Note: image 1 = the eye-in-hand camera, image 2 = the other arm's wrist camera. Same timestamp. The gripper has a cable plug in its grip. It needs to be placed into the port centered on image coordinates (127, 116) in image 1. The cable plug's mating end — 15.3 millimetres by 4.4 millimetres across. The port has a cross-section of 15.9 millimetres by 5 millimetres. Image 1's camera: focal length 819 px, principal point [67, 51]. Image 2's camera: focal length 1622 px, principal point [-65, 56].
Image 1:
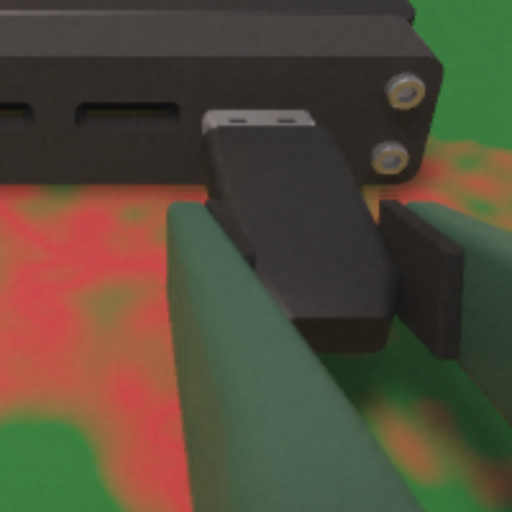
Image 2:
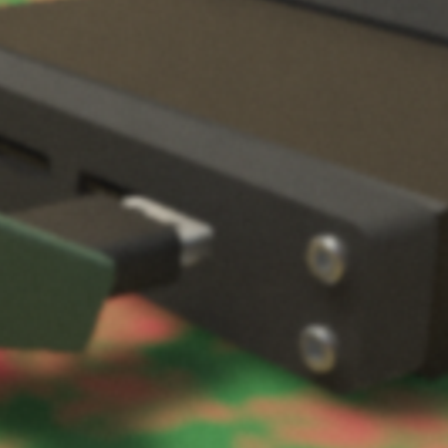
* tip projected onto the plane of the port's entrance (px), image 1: [248, 102]
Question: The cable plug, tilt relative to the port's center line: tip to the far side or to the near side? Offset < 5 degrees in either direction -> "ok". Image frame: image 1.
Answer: ok
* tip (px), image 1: [255, 122]
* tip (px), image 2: [172, 227]
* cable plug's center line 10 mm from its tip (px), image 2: [116, 242]
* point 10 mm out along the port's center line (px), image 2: [58, 211]
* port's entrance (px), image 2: [112, 198]
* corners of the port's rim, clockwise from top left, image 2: [77, 167], [151, 198], [149, 232], [75, 199]
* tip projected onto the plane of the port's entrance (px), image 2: [201, 220]
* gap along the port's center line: 0.005 m
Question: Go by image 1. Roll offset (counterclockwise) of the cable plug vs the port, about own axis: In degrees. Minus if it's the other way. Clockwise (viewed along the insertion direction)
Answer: 0
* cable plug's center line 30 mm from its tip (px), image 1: [310, 274]
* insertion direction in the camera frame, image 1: [0.00, -0.48, 0.88]
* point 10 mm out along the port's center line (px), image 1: [132, 156]
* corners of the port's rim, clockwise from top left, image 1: [74, 102], [181, 102], [179, 130], [74, 130]
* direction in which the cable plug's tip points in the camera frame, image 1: [0.00, -0.48, 0.88]
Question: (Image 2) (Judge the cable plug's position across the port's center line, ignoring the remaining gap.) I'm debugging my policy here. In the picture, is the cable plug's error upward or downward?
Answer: Downward
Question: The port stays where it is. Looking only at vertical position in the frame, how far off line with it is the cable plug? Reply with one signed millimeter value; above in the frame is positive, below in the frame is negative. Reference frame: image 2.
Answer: -6 mm
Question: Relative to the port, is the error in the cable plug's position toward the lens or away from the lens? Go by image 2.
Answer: Toward the lens
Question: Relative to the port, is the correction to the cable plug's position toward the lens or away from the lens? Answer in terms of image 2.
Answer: Away from the lens
